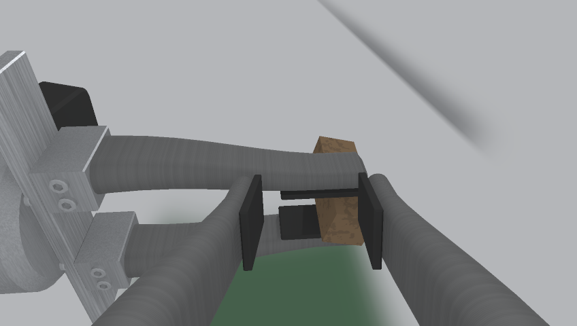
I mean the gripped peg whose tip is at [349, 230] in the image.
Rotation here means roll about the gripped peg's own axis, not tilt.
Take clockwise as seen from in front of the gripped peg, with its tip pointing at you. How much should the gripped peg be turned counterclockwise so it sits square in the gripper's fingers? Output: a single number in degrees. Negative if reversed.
+14
